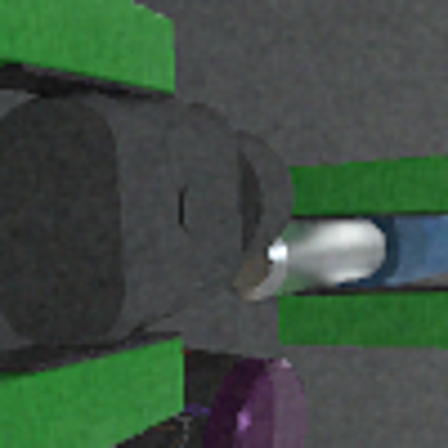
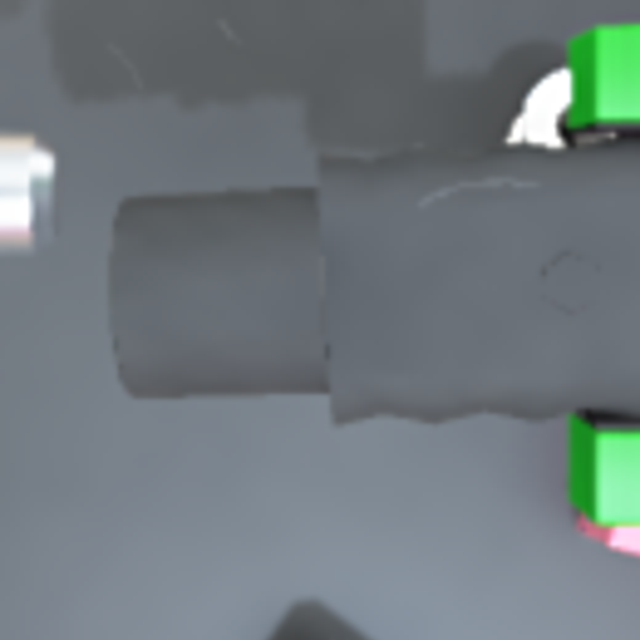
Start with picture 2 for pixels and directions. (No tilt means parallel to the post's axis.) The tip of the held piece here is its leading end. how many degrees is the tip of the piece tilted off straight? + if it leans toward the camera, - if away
-7.8°
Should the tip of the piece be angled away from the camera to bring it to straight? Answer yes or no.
no
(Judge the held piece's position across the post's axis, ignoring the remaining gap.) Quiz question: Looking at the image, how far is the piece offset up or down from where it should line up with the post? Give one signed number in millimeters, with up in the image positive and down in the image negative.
-11.1 mm
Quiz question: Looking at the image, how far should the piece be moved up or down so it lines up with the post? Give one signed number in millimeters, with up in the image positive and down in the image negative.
+11.1 mm
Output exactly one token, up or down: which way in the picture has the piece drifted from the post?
down
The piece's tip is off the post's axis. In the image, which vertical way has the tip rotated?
Down
